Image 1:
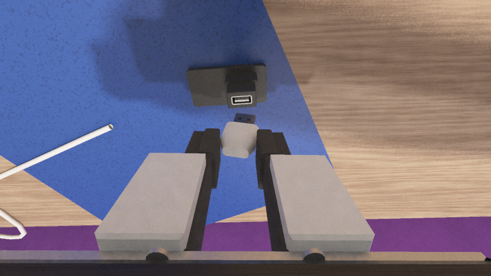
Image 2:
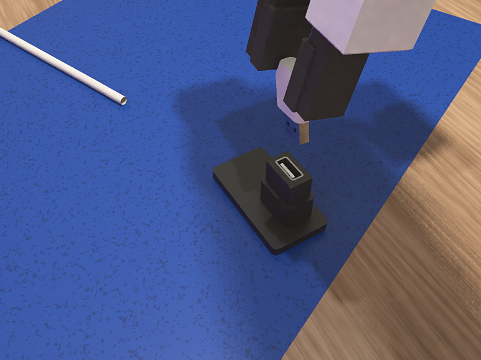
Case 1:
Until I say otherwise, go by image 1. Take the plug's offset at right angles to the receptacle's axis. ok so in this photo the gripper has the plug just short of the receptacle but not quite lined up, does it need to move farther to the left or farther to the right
farther to the left

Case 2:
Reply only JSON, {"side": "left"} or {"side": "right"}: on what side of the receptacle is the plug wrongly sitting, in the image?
{"side": "right"}

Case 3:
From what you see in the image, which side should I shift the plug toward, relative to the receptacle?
The left

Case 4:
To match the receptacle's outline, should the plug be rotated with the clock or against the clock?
against

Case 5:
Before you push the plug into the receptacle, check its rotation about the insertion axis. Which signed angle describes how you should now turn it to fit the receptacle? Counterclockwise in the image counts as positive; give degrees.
+5°

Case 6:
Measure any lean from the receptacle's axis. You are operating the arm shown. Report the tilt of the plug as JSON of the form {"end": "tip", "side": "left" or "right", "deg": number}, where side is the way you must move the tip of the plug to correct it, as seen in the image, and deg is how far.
{"end": "tip", "side": "left", "deg": 10}
